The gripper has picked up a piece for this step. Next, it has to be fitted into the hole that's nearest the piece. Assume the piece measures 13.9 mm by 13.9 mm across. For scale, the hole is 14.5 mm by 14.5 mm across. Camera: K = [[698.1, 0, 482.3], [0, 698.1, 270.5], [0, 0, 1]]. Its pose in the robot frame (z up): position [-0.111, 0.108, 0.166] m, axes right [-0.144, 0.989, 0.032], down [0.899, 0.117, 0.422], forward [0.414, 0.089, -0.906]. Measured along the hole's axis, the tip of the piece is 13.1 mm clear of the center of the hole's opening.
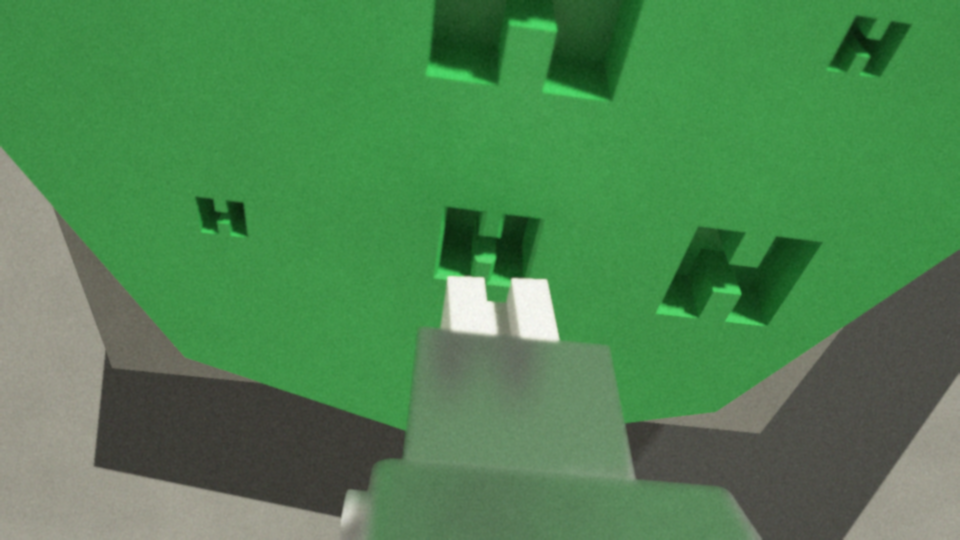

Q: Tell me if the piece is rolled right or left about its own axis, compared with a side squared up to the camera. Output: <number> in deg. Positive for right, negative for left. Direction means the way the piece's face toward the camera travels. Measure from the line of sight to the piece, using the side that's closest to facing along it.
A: 13
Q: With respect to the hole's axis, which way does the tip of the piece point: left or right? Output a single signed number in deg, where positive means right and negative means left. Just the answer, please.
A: -6
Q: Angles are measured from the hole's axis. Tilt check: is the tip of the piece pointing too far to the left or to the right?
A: left
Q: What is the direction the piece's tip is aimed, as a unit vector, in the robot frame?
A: [-0.34, -0.11, -0.93]
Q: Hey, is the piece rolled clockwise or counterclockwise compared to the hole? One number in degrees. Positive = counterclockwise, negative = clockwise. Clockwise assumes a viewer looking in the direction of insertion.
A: 1
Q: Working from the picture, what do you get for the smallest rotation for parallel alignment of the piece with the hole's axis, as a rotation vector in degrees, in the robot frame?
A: [6, 0, -2]
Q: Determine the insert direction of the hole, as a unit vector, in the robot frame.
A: [-0.34, 0.00, -0.94]
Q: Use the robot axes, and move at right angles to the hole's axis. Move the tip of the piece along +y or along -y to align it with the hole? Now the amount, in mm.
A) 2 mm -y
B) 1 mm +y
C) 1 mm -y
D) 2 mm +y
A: C
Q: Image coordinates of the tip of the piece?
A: (490, 311)
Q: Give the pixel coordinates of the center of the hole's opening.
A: (487, 249)
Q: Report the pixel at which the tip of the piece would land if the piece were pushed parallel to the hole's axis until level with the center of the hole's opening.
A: (491, 250)
